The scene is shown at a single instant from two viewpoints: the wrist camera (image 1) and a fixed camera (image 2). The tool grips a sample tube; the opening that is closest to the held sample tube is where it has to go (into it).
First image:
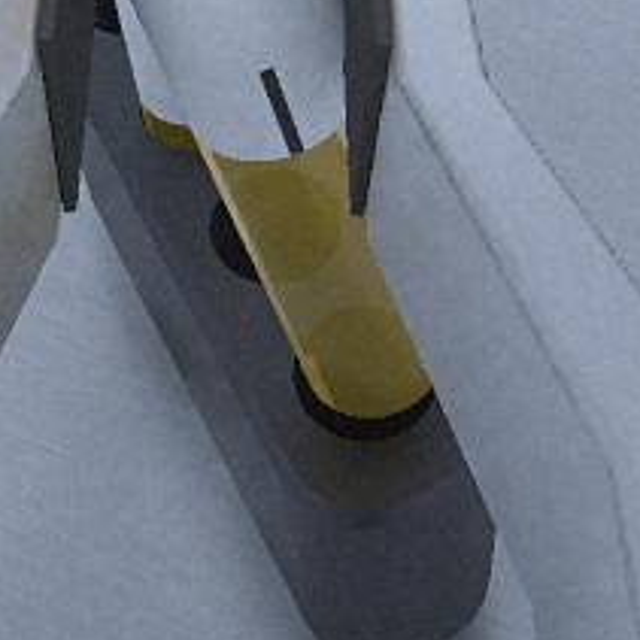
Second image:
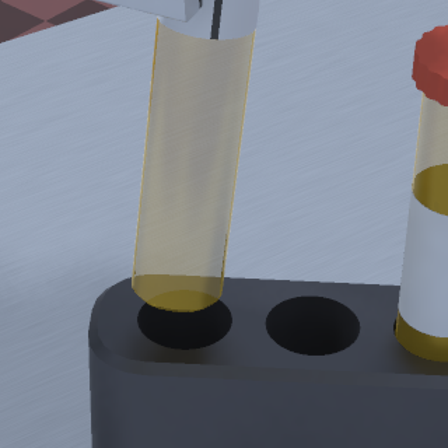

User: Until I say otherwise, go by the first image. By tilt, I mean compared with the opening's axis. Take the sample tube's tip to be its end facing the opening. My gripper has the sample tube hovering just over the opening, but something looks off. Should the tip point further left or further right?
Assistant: Further left.

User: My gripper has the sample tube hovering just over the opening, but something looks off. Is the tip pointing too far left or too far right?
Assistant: Too far right.

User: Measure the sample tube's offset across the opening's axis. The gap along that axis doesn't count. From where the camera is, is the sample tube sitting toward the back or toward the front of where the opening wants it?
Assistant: front

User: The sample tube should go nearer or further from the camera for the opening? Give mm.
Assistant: Further, 1 mm.

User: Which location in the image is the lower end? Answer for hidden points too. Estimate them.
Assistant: (374, 353)

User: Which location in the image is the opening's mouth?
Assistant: (365, 372)

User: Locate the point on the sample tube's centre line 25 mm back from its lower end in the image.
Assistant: (335, 252)

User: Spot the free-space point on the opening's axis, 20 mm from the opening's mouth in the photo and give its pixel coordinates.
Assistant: (361, 297)

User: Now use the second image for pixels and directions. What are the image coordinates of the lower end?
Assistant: (176, 290)

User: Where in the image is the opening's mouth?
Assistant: (184, 319)

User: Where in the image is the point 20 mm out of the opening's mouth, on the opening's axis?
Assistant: (185, 238)

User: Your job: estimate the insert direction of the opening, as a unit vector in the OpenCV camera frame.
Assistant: [-0.04, 0.78, 0.62]

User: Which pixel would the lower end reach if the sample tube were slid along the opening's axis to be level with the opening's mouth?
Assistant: (176, 320)

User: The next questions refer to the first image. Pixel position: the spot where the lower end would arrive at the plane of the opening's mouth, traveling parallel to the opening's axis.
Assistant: (375, 380)
